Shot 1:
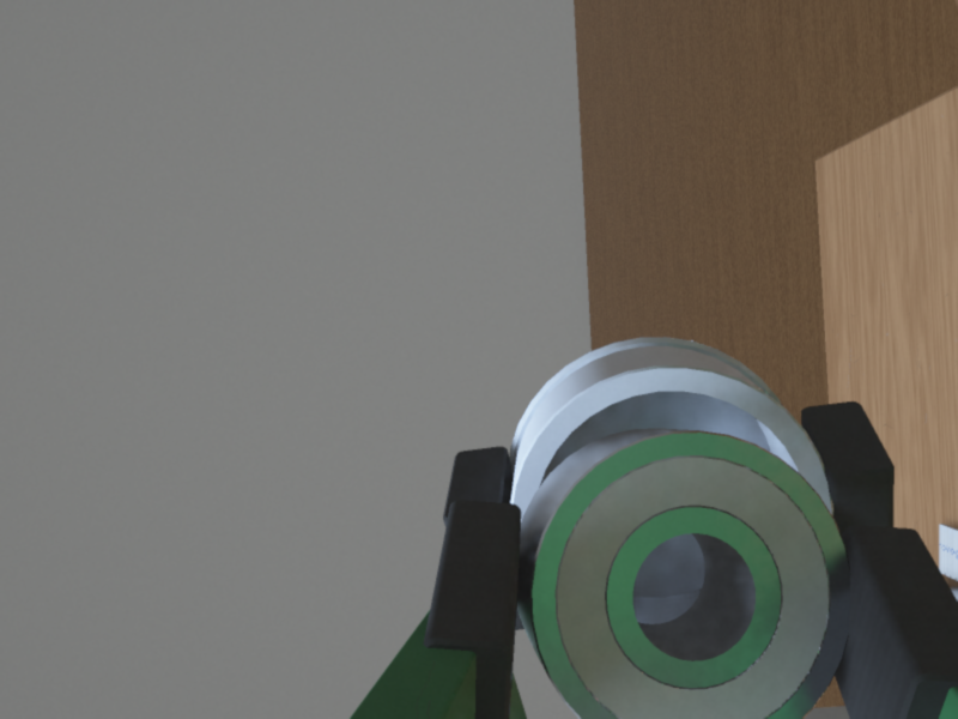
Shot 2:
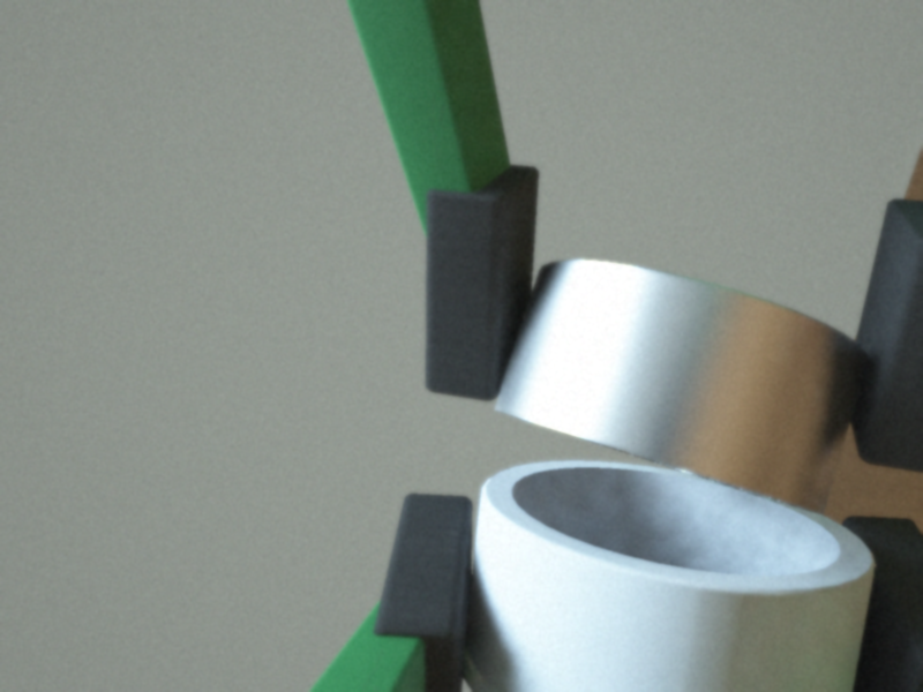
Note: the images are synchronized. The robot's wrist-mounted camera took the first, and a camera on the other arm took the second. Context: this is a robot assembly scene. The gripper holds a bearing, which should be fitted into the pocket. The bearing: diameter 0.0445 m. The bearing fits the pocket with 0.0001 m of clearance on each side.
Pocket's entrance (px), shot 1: (669, 523)
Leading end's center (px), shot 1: (652, 569)
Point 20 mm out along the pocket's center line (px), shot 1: (688, 572)
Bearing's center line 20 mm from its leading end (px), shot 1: (693, 595)
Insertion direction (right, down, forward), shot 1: [0.07, -0.17, 0.98]
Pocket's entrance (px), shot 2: (668, 511)
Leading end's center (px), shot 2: (650, 460)
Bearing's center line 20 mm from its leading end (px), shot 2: (693, 320)
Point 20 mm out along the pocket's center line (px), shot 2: (689, 372)
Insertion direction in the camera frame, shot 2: [-0.11, 0.99, 0.12]
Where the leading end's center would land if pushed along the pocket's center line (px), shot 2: (642, 516)
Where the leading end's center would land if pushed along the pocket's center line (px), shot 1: (647, 550)

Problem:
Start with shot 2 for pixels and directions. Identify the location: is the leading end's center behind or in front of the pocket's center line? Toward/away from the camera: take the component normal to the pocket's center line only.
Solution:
In front

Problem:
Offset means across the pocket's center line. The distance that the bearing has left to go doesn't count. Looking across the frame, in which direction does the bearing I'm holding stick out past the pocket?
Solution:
To the left.

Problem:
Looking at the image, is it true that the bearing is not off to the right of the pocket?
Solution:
Yes

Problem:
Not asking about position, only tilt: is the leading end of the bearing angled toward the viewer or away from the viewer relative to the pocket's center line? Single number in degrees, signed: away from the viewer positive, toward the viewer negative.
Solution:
-13

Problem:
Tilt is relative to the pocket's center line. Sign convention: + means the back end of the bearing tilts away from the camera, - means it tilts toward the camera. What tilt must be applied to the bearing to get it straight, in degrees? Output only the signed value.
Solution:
-13

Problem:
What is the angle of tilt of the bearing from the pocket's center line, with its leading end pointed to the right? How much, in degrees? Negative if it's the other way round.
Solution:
-8

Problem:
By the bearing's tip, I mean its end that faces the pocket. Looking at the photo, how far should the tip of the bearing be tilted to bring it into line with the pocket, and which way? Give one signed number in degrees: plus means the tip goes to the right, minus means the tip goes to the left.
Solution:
8°
